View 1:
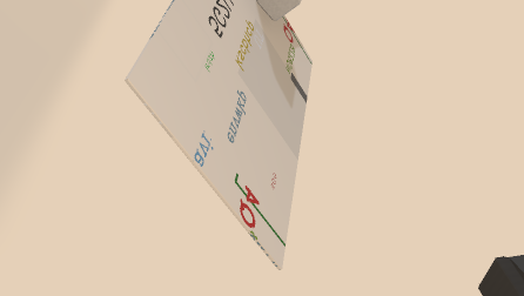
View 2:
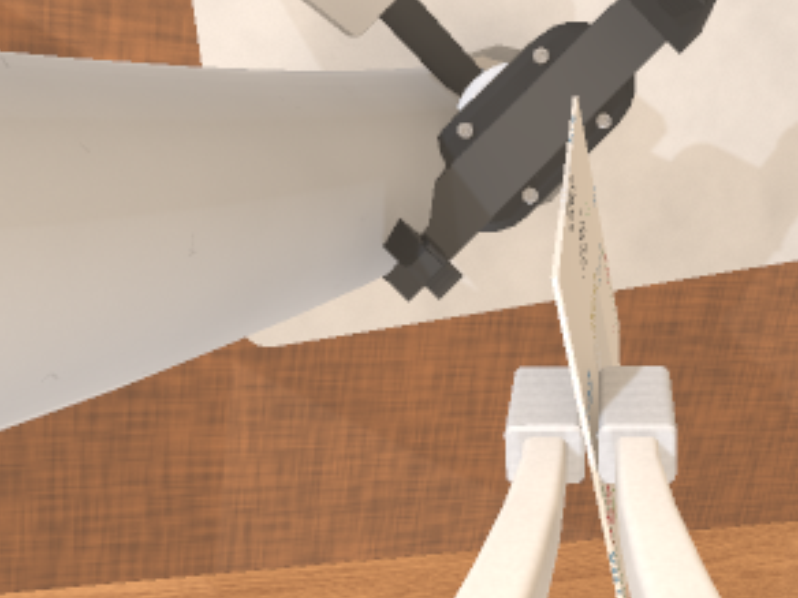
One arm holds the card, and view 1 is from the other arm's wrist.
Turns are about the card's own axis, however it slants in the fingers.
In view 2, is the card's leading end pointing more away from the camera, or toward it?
away
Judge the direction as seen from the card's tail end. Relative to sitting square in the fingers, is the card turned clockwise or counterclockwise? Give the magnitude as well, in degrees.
9.3° counterclockwise
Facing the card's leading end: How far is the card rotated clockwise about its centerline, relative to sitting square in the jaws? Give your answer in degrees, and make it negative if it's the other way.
9.3
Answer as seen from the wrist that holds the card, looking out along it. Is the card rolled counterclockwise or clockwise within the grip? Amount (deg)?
9.3° counterclockwise
